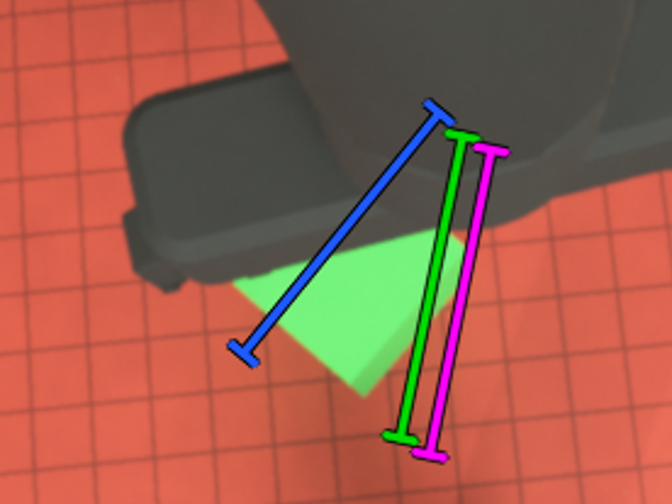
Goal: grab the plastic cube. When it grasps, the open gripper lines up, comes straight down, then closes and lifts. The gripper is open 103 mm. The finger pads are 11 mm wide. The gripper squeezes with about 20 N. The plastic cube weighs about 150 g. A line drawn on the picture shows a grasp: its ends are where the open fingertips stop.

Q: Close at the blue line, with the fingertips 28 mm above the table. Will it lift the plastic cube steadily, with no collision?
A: Yes
